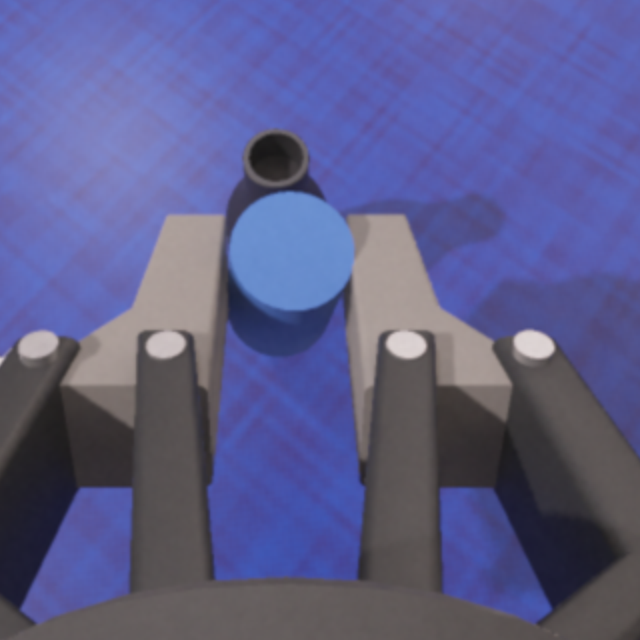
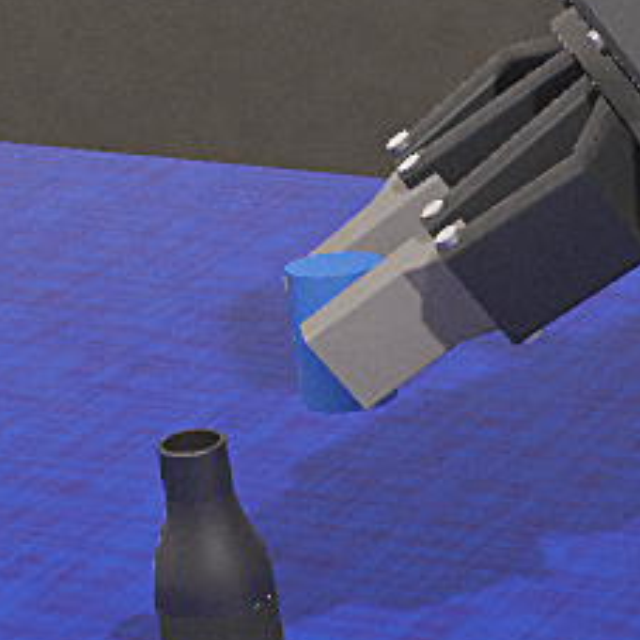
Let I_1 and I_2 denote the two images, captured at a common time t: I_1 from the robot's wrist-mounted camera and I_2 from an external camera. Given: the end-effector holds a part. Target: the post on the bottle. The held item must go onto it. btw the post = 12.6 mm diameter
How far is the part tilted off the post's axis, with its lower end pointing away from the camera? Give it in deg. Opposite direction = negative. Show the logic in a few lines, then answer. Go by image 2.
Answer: If it were straight, the part would be seen about 68° from end-on
It's seen about 73° from end-on
Its top leans 73 - 68 = 5° away from the camera, so its lower end points toward the camera
Final answer: -5

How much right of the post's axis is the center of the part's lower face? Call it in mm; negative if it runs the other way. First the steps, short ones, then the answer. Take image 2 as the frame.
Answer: Lower end at (350, 398), post at (191, 441)
Gap along the axis ≈ 3.5 mm
Pushed straight on, it lands at (352, 416)
Its miss has a component of 163.7 px right
Scale that way ≈ 5.54 px/mm
Offset = 163.7 / 5.54 = 29.5 mm
Final answer: 29.5

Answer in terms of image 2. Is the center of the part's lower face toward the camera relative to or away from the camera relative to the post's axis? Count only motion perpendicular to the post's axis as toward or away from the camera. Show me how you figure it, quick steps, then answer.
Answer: Image 2: lower end at (350, 398), post at (191, 441)
Image 1: lower end at (278, 304), post at (276, 156)
Let g be the gap along the axis, d the offset away from image 2's camera, and s the offset to the right in image 2
s ≈ 29.5 mm
In image 2 it looks 3.8 mm out along the axis: 0.93 g + 0.37 d - 0.01 s = 3.8
In image 1 it looks -0.1 mm across the axis (right is positive): 1.0 d - 0.08 s = -0.1
Solving: g = 3.5 mm, d = 2.3 mm
Final answer: Away
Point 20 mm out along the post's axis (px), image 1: (274, 100)
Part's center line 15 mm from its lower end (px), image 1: (286, 274)
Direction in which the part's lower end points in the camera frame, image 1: [-0.08, 0.48, 0.87]
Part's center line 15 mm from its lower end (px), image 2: (340, 320)
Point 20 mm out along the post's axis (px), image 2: (174, 339)
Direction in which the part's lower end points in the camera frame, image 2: [0.05, 0.93, 0.37]
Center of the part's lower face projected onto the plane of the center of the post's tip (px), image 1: (278, 311)
